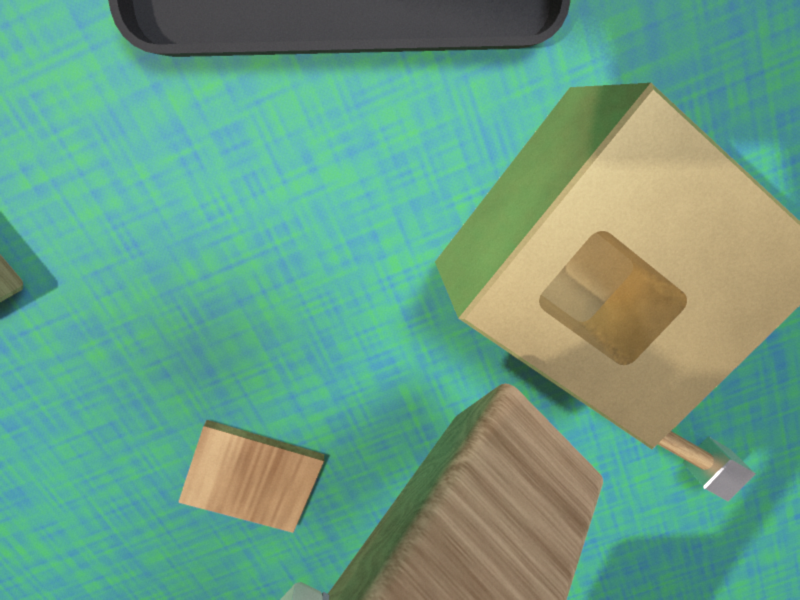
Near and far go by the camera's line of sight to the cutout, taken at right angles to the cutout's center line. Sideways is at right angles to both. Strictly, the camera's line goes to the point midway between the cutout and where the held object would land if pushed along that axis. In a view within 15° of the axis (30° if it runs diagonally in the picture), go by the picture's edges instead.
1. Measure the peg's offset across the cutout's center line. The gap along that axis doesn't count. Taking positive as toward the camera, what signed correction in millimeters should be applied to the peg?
+11.6 mm

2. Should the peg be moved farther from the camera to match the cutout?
No

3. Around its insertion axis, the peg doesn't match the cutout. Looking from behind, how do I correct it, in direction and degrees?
Counter-clockwise by 2°

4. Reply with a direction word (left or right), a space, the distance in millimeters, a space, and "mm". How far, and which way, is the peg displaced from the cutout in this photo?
left 42.8 mm

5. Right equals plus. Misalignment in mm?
-42.8 mm

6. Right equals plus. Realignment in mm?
42.8 mm

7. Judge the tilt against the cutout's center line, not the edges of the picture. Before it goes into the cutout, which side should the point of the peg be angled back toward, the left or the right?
It should be angled back toward the left.

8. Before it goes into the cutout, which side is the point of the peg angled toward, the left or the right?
It's angled toward the right.
